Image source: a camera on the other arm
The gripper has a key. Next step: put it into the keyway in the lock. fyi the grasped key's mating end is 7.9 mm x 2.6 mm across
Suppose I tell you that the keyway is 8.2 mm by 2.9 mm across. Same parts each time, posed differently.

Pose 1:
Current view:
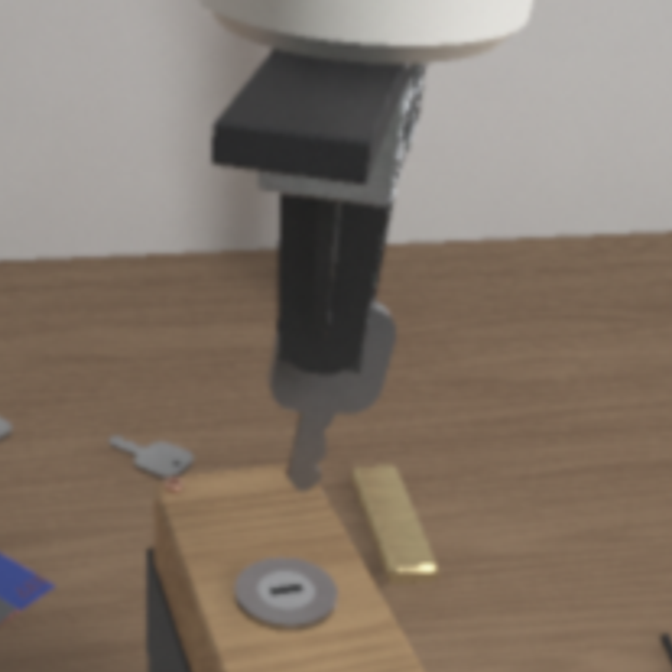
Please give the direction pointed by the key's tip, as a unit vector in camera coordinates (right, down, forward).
[-0.17, 0.78, 0.60]
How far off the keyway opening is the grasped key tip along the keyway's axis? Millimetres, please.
28 mm

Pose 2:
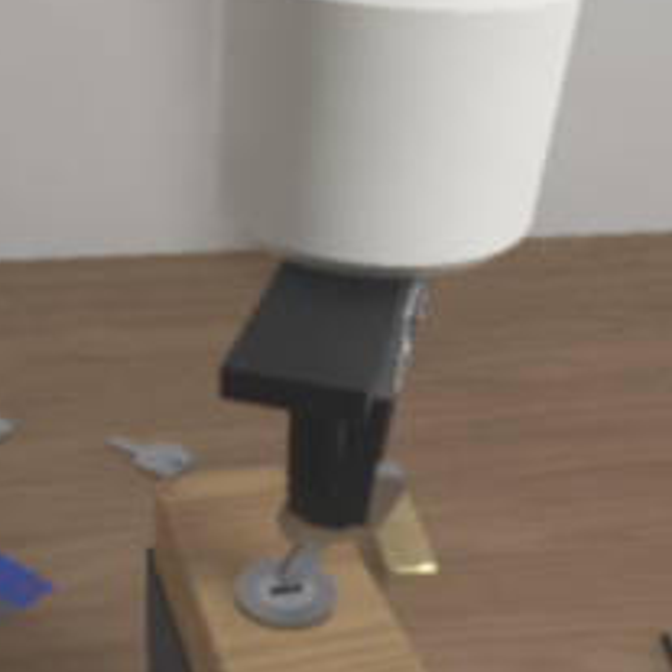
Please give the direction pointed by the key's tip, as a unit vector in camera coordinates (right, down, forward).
[-0.33, 0.54, 0.77]
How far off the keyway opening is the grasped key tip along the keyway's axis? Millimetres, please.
1 mm

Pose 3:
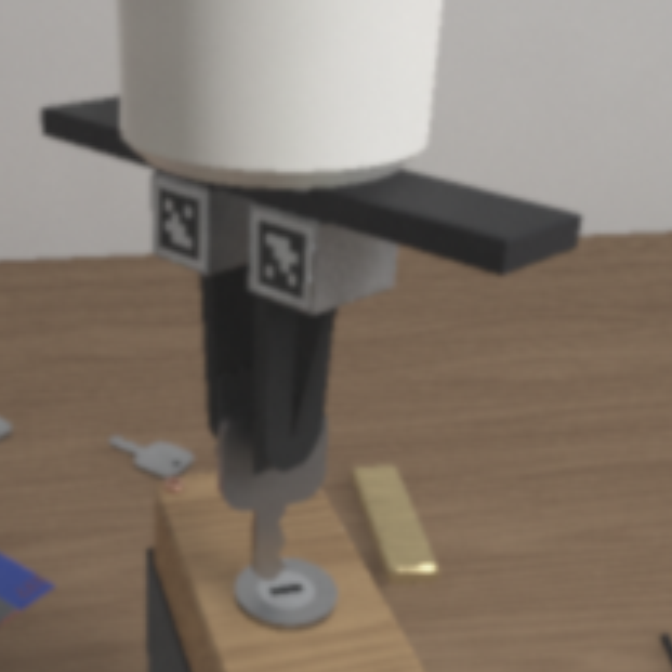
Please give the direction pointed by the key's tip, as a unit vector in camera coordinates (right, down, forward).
[-0.03, 0.83, 0.56]
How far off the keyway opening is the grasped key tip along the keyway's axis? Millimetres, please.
4 mm

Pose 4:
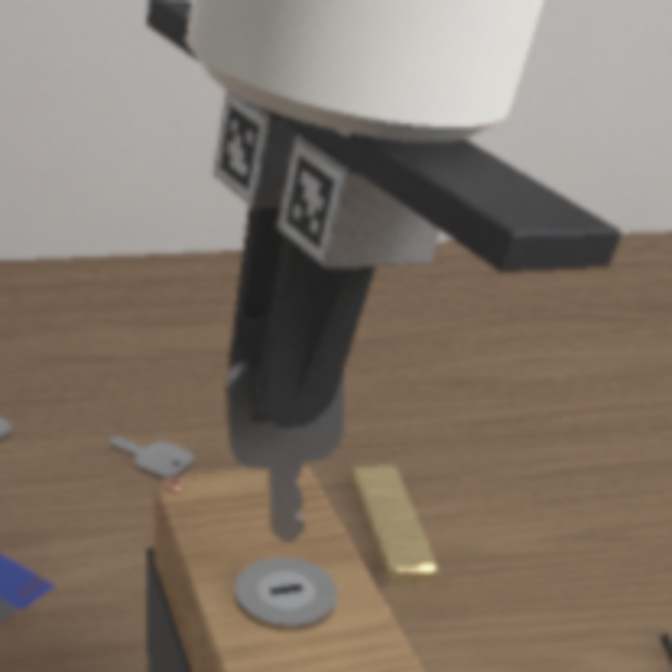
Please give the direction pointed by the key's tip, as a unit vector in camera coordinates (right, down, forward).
[0.04, 0.80, 0.60]
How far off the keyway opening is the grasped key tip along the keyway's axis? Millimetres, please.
19 mm

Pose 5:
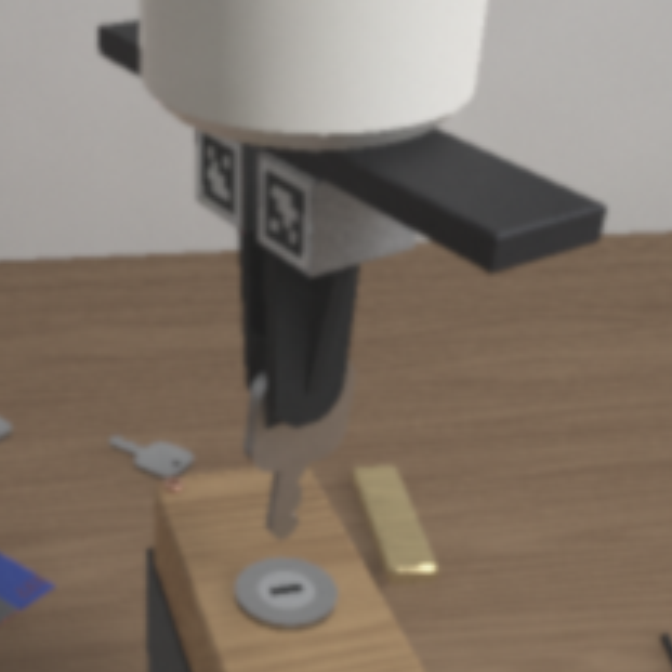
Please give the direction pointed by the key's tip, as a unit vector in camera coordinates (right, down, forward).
[-0.11, 0.77, 0.62]
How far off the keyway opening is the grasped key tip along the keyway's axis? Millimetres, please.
17 mm

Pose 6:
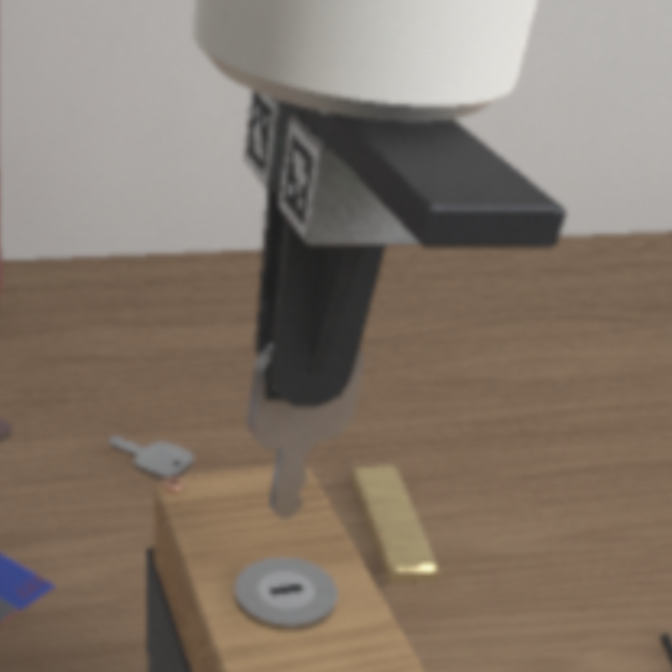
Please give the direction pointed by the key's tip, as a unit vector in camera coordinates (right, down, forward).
[-0.12, 0.77, 0.63]
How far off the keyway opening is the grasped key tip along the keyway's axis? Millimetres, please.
20 mm
